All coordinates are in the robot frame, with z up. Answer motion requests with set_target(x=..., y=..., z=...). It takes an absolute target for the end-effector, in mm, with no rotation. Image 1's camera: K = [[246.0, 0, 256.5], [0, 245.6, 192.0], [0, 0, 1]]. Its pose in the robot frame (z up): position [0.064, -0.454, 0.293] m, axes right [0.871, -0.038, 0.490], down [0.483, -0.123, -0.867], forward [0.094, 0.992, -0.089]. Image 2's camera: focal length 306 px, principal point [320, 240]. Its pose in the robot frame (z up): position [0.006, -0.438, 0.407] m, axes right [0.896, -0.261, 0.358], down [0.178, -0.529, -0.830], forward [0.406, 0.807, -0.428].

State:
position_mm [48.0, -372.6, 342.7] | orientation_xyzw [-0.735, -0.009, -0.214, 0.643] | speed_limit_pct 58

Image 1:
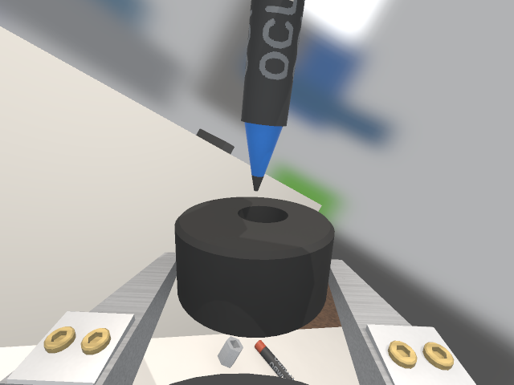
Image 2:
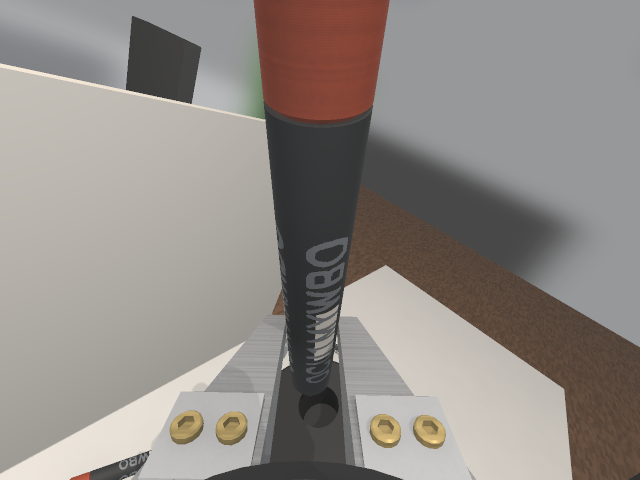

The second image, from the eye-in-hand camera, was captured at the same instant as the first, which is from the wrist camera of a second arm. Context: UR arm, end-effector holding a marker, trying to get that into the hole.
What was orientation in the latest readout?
[-0.735, -0.009, -0.214, 0.643]
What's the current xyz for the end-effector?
[48.0, -372.6, 342.7]
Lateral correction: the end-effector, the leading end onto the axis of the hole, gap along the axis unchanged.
set_target(x=50.7, y=-375.2, z=343.7)
